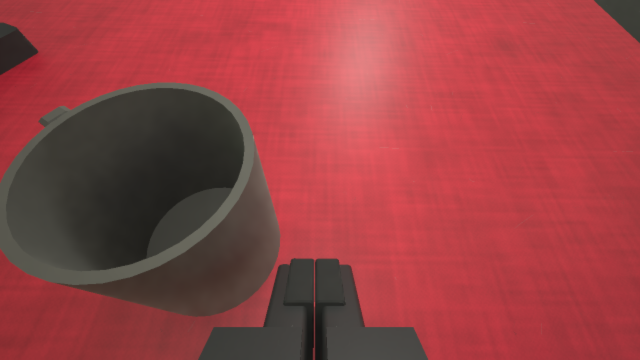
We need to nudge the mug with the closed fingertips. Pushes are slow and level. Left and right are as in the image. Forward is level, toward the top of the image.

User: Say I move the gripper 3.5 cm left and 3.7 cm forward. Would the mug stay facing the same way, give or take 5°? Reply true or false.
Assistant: false

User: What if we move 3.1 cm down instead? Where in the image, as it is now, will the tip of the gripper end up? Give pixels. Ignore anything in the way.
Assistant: (314, 302)

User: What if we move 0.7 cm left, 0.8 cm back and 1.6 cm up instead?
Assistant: (290, 308)

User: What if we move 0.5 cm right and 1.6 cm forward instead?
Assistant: (327, 247)

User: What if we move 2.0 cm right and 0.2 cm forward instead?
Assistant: (367, 283)
